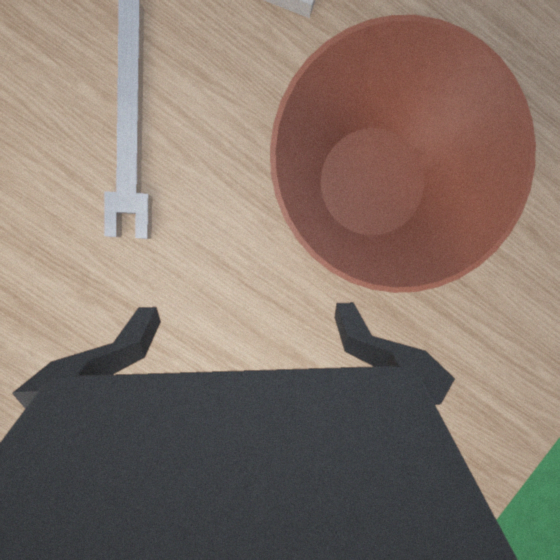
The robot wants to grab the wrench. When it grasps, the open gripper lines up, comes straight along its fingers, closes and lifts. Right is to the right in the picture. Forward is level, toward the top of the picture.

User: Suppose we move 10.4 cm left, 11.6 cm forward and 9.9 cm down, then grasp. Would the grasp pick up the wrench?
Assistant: Yes.

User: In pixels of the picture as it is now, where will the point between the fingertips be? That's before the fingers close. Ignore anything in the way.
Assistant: [119, 137]

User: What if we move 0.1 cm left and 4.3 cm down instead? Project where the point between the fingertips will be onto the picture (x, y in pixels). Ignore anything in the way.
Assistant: [251, 299]

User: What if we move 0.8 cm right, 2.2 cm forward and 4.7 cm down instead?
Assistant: [265, 262]
